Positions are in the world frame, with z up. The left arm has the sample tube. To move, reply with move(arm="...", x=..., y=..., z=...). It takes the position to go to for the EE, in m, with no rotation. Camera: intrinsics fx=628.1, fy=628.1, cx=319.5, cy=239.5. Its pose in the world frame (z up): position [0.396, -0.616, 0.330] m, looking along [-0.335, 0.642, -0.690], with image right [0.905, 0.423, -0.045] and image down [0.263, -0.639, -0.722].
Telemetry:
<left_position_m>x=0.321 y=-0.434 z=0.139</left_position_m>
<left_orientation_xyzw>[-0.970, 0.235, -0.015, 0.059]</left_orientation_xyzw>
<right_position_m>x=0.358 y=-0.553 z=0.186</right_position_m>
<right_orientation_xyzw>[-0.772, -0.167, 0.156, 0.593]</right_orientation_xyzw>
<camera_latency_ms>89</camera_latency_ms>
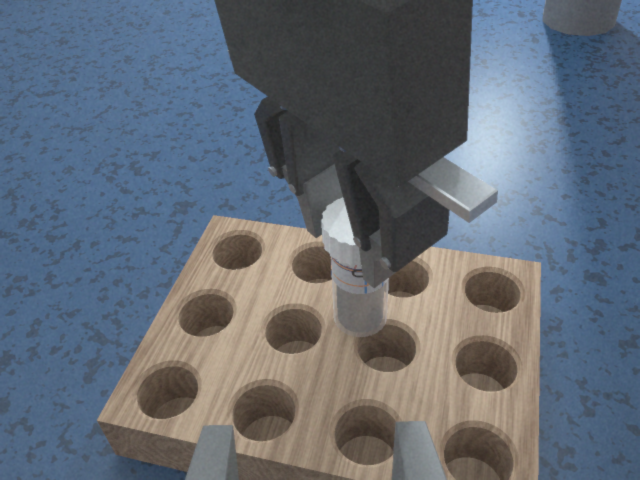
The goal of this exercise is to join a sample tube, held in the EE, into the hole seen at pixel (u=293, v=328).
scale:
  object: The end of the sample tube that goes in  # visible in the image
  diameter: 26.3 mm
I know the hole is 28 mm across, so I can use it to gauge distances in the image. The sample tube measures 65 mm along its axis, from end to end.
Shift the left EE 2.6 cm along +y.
move(arm="left", x=0.321, y=-0.408, z=0.139)

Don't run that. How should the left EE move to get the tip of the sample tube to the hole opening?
move(arm="left", x=0.293, y=-0.452, z=0.137)
